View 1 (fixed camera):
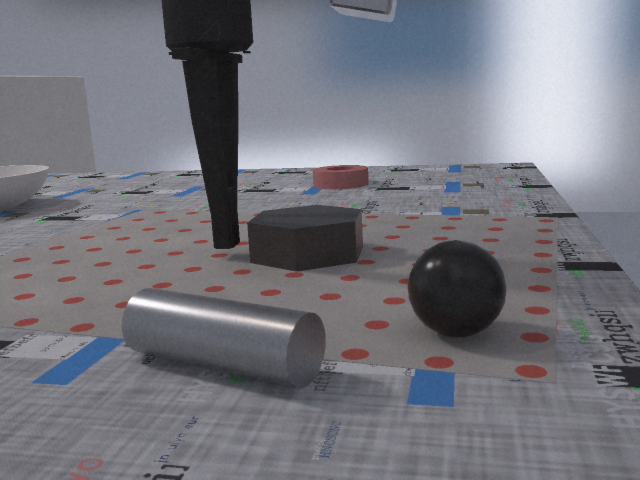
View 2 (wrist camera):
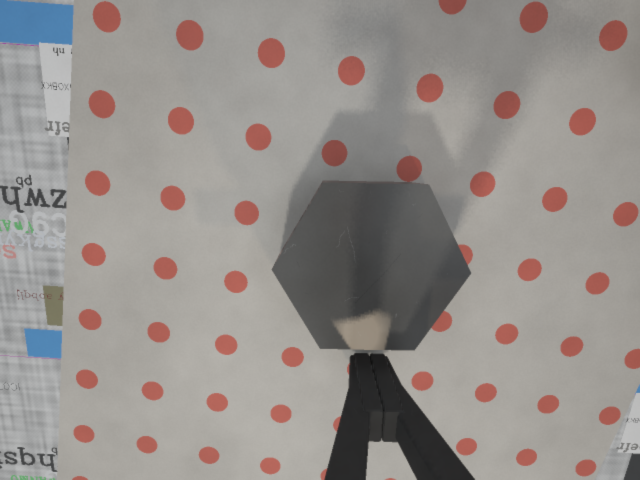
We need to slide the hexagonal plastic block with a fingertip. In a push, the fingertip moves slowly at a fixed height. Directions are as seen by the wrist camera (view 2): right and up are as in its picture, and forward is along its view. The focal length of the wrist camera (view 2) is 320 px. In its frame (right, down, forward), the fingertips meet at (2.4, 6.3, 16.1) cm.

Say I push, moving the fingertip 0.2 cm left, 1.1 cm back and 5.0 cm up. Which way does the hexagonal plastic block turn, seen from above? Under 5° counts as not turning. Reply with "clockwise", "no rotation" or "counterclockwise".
no rotation
